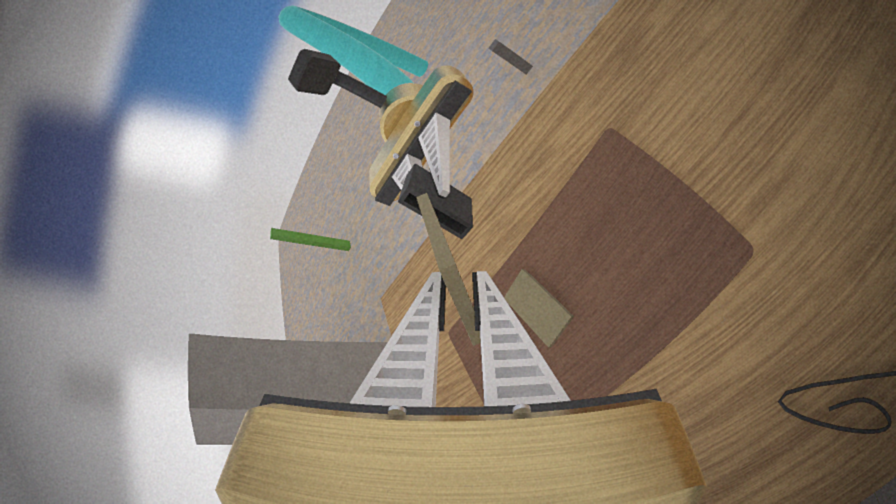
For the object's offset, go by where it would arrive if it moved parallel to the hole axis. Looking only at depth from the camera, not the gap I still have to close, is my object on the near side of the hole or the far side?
It's on the far side.

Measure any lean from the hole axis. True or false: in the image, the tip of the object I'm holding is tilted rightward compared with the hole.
False

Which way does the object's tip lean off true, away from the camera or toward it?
Away

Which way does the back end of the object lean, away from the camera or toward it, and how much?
Toward the camera, 11 degrees.

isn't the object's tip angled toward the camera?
no

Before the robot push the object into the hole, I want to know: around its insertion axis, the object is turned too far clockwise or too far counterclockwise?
Too far clockwise

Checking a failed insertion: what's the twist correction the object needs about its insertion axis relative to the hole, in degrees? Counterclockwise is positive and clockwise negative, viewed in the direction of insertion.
36°

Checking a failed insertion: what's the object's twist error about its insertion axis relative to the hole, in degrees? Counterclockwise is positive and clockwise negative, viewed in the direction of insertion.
-36°

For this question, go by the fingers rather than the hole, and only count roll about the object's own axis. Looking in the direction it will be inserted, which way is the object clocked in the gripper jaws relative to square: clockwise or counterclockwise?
Counterclockwise

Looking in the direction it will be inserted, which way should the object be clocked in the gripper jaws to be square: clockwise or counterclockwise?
Clockwise

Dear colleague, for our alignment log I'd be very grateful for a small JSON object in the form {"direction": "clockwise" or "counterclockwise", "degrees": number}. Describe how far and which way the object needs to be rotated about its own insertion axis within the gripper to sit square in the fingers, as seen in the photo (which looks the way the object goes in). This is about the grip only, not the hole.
{"direction": "clockwise", "degrees": 18}
